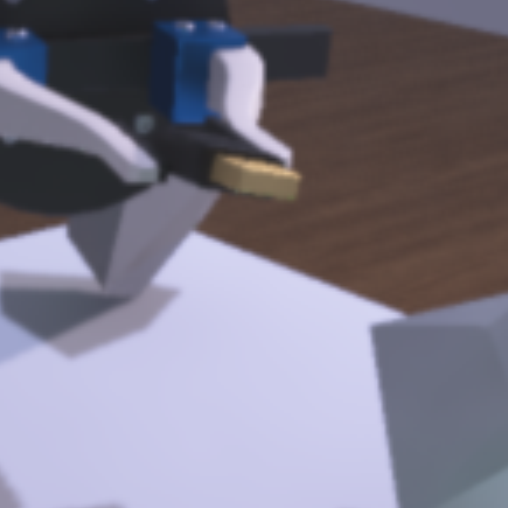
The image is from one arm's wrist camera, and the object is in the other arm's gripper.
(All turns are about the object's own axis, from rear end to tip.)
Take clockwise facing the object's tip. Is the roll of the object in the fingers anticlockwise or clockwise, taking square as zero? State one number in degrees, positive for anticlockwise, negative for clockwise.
-12
